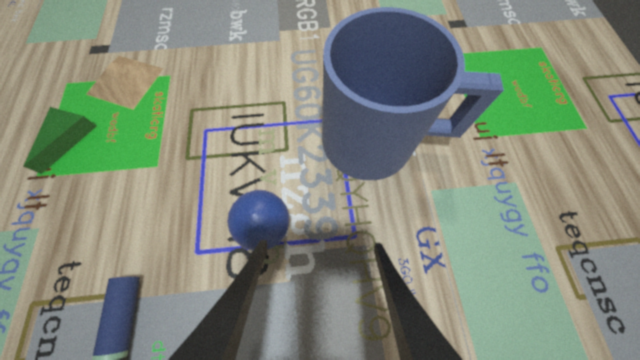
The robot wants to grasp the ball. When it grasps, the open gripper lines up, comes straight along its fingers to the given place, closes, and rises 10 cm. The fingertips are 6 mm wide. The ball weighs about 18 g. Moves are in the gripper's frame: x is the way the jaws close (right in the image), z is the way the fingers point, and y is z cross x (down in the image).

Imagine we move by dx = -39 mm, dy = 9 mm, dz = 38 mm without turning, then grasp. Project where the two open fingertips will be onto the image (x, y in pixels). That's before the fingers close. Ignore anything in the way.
(218, 217) and (300, 219)

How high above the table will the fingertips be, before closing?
23 mm

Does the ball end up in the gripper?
Yes.

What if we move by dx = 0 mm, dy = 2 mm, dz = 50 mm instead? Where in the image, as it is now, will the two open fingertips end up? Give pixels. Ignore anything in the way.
(282, 200) and (360, 202)

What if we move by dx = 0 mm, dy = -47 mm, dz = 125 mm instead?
(293, 107) and (353, 109)

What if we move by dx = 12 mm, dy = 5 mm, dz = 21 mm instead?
(296, 228) and (387, 230)
